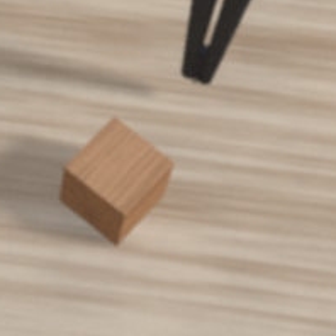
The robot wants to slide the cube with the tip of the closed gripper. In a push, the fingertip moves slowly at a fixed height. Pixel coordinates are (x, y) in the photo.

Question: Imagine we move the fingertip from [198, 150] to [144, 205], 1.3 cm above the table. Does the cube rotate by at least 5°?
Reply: Yes.
